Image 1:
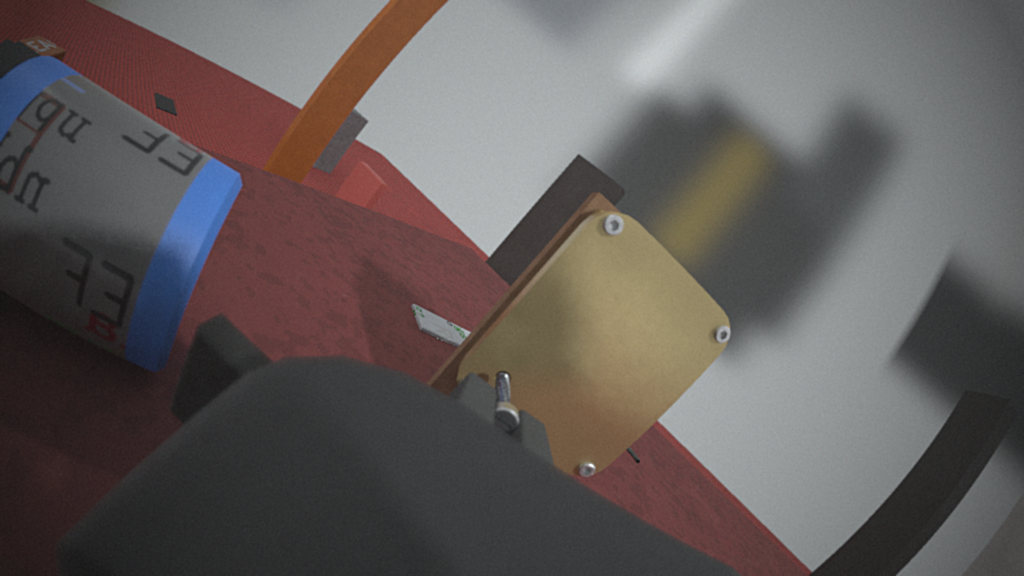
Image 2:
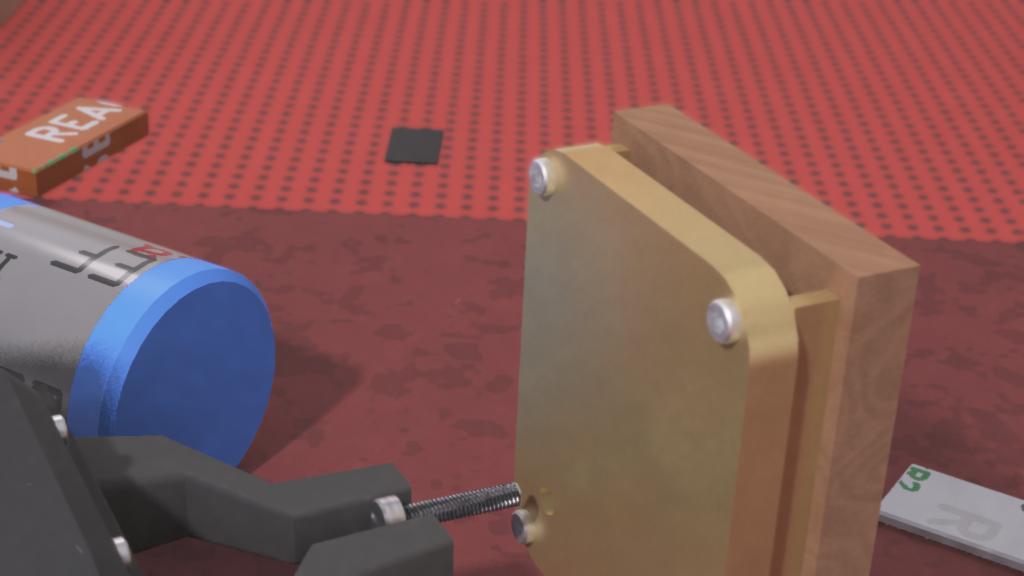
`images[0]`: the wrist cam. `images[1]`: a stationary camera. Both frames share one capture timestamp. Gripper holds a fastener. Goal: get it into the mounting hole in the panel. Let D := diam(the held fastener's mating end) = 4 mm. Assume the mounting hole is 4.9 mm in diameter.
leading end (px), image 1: (502, 379)
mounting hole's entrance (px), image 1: (502, 378)
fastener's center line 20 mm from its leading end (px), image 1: (502, 414)
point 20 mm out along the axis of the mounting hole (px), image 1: (501, 412)
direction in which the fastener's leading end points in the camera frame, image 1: [-0.02, -0.21, 0.98]
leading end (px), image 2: (516, 493)
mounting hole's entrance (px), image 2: (547, 500)
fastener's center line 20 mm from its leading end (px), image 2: (401, 518)
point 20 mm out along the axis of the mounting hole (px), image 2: (433, 527)
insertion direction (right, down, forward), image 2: [0.89, -0.16, 0.42]
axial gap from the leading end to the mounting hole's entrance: 4.8 mm
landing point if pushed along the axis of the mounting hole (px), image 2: (543, 487)
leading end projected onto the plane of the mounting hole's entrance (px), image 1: (502, 371)
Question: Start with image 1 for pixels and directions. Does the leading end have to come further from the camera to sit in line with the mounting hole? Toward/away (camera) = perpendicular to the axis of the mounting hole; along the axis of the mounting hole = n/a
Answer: yes
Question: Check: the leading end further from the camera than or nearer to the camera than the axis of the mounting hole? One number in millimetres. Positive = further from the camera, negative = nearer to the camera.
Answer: -2.1
